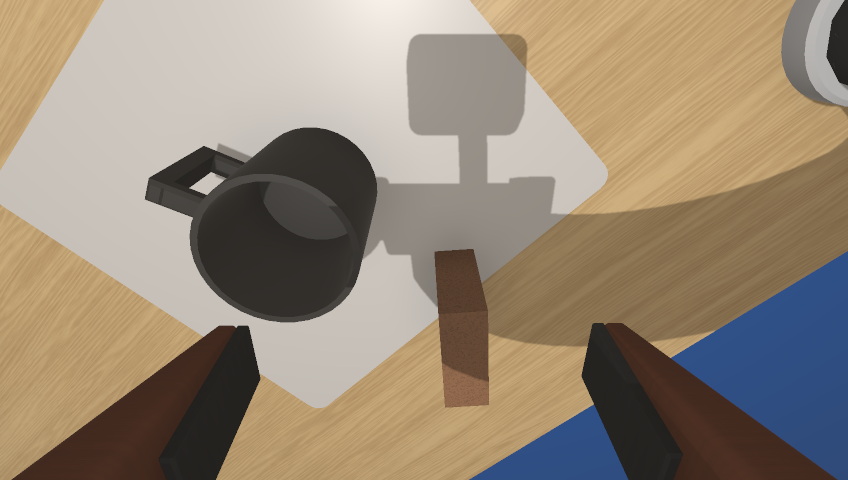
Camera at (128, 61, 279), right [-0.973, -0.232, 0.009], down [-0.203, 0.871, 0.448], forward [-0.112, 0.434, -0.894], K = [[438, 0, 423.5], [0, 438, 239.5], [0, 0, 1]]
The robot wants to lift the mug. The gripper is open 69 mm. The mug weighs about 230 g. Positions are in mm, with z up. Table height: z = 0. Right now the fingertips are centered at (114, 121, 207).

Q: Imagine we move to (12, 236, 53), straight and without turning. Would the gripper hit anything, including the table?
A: Yes
